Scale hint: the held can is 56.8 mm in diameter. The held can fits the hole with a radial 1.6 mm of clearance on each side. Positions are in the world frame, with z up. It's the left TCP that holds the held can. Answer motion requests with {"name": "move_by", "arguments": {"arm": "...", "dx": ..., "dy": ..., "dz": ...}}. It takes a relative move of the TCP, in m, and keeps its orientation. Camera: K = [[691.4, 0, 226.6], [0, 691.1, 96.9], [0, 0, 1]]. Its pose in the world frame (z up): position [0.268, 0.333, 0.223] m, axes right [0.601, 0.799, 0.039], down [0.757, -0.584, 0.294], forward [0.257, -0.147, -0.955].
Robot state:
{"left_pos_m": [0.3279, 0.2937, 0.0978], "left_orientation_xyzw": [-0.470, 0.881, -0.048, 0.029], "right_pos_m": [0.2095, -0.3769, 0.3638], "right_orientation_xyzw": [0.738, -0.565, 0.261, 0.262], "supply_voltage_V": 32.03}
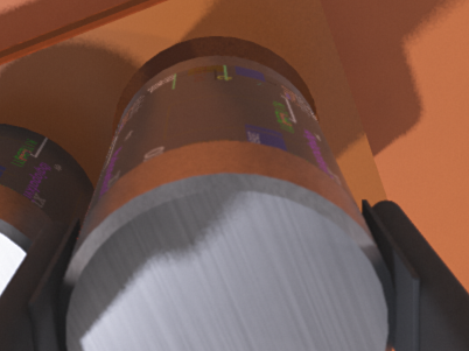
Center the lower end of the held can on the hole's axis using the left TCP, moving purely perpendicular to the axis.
{"name": "move_by", "arguments": {"arm": "left", "dx": -0.0008, "dy": 0.0004, "dz": 0.0000}}

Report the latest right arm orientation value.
[0.738, -0.565, 0.261, 0.262]
